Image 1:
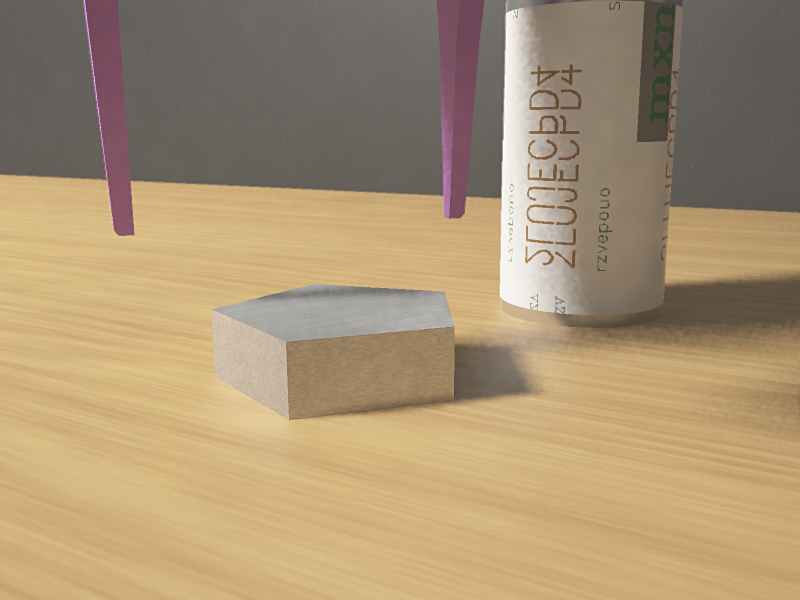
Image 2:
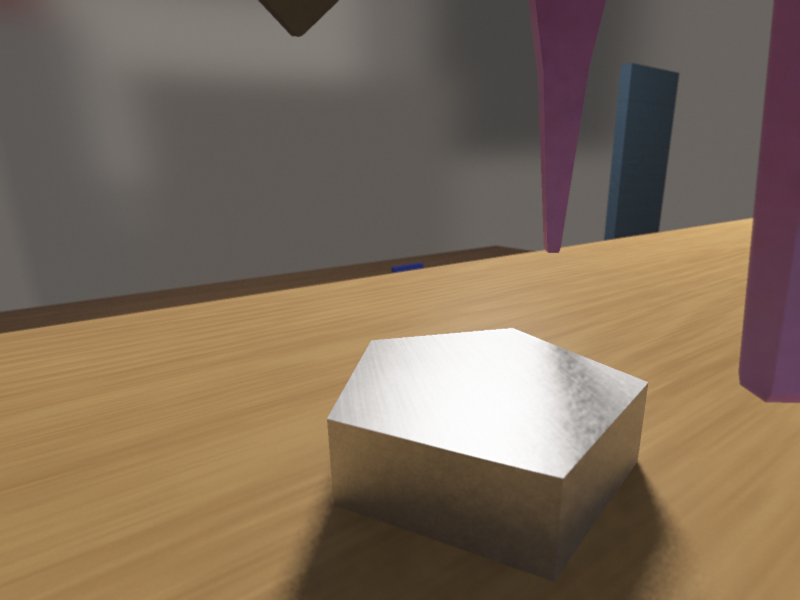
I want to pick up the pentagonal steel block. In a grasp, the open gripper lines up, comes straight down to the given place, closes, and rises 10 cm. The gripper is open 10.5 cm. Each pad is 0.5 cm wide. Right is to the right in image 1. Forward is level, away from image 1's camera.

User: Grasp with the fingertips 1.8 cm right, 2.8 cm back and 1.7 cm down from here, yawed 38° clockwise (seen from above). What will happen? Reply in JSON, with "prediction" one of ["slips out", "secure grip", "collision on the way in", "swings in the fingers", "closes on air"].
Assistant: {"prediction": "closes on air"}
